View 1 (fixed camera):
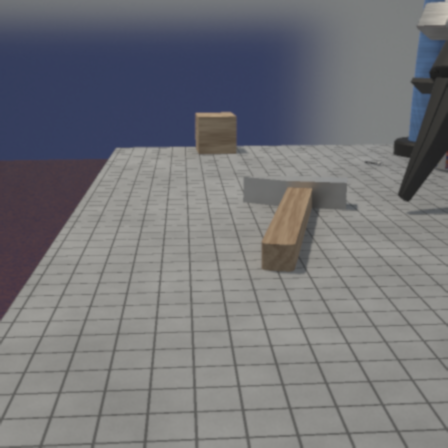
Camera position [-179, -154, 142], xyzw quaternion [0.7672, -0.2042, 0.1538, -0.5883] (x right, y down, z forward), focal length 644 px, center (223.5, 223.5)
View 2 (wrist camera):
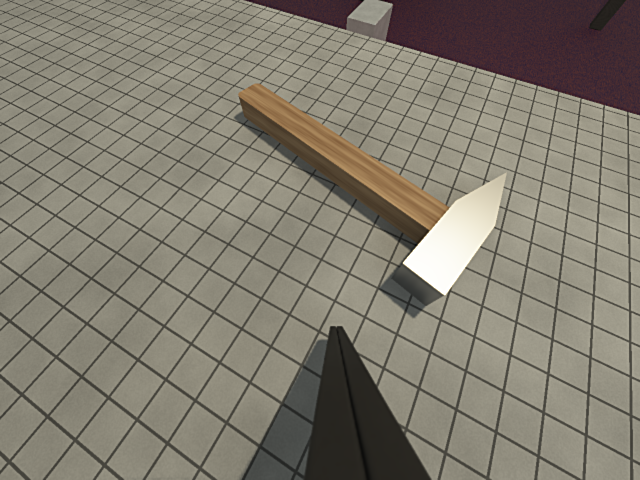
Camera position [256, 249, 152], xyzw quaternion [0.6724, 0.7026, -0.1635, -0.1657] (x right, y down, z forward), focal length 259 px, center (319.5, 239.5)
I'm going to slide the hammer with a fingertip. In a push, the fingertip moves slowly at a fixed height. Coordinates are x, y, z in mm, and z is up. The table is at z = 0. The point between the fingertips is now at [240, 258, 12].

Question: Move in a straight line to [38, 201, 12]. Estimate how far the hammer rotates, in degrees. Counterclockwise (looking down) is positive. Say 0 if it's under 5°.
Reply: -11

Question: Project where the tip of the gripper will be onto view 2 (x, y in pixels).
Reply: [272, 86]

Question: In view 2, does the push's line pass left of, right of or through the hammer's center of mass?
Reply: Left of it

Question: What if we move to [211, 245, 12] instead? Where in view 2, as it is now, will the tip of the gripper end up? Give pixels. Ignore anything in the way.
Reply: [313, 280]
